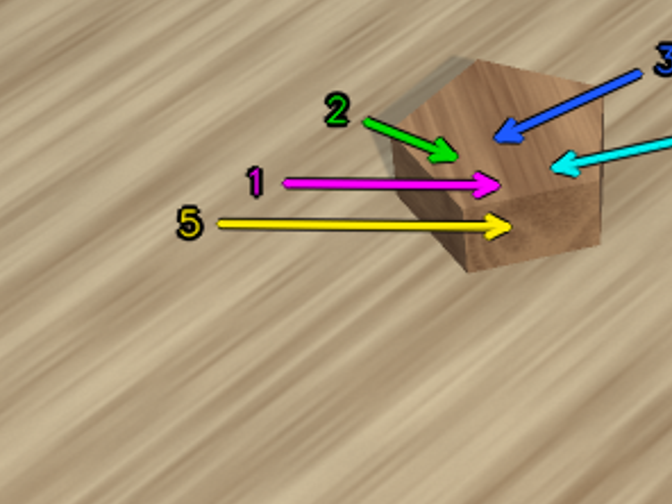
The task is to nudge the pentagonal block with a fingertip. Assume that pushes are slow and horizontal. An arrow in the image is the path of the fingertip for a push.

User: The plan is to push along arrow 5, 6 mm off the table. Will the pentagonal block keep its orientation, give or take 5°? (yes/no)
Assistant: no
